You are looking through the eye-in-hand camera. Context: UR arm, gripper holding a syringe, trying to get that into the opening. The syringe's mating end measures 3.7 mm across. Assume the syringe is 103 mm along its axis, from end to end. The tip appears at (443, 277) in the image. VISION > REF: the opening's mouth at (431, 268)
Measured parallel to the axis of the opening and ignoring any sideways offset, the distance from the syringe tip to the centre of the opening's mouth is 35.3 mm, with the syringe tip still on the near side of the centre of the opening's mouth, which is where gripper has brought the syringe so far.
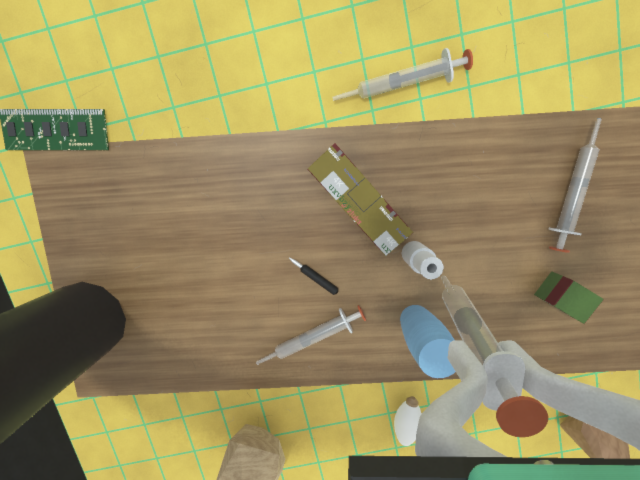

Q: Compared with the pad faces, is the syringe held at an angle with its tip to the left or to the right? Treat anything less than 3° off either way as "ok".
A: right
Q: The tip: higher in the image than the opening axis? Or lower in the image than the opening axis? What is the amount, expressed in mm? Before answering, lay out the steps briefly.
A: Tip at (443, 277), opening at (431, 268)
Gap along the axis ≈ 35.3 mm
Pushed straight in, it lands at (425, 262)
Its miss has a component of 5.7 px toward the top of the picture
Scale that way ≈ 1.4 px/mm
Offset = 5.7 / 1.4 = 4.1 mm
So: higher, 4.1 mm
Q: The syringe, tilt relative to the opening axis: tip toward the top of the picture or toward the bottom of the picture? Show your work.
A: Tip at (443, 277)
50 mm back along its center line: (469, 323)
If it were straight, that would be at (483, 311)
The difference has a component of 12.6 px toward the bottom of the picture
At about 2.13 px/mm, that's 12.6 / 2.13 = 5.9 mm
Its back end leans asin(5.9 / 50) = 7° that way, so its tip points toward the top of the picture
So: up
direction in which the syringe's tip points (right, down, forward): [0.12, -0.30, 0.95]
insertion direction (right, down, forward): [0.01, -0.19, 0.98]
